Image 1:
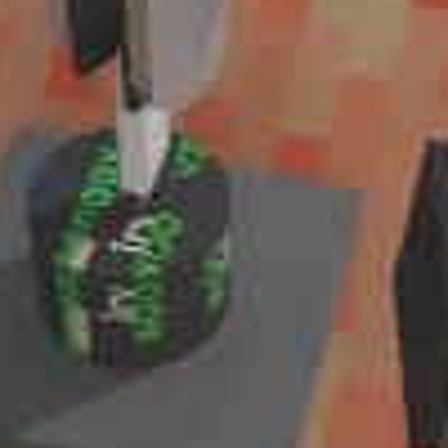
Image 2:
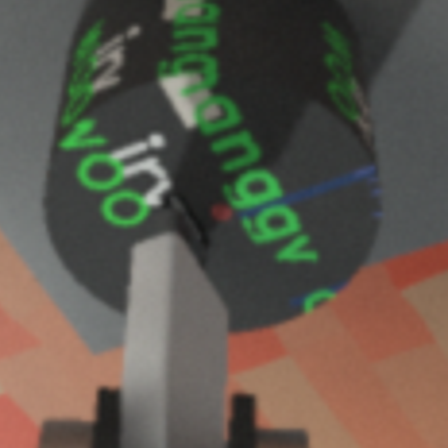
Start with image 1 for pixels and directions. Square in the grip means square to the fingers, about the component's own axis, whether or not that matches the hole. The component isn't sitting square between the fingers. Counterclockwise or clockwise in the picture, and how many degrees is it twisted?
Counterclockwise, 28°
